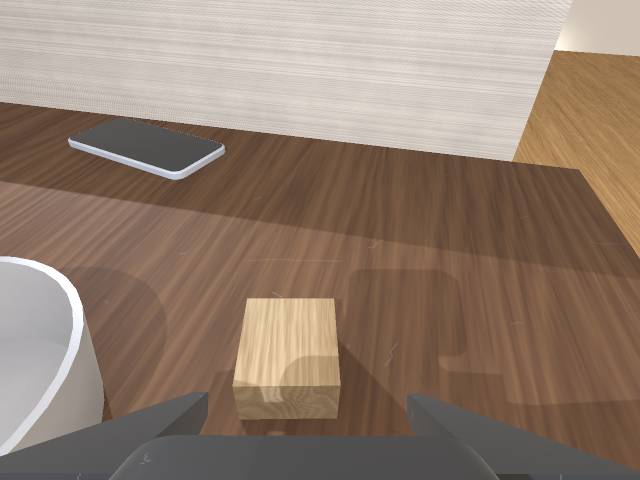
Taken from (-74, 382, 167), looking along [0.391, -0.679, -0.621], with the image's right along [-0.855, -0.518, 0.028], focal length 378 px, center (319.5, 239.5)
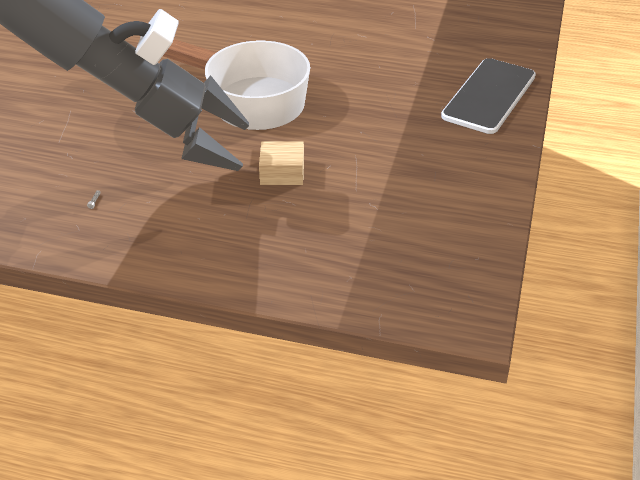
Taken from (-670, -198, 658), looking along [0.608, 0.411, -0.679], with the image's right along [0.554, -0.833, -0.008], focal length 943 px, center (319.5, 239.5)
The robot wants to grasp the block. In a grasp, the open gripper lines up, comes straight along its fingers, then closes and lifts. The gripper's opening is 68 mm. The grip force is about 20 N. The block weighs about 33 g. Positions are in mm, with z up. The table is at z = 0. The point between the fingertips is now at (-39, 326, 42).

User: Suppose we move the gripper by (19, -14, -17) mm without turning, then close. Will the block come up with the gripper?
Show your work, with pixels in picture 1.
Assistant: Open fingertips: (203, 374) and (368, 375)
Their height above the table: 25 mm
Way in: clear.
The fingers overlap it by 6 mm from their tips.
Width at the pads: 42 mm
Once gripped, the pads press on it head-on.
Weight: about 33 g
Center of mass: (289, 355)
The pads can hold that.
Answer: Yes

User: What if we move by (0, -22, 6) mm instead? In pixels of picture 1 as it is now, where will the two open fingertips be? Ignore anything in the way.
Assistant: (248, 346) and (431, 348)

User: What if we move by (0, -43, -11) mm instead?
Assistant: (282, 336) and (438, 337)

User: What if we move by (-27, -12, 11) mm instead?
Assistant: (294, 399) and (507, 400)

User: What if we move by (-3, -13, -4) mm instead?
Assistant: (240, 383) and (425, 384)

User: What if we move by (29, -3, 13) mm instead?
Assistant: (146, 334) and (338, 336)

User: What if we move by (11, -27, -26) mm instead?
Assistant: (242, 370) and (394, 372)

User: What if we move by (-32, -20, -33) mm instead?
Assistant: (315, 447) and (485, 447)
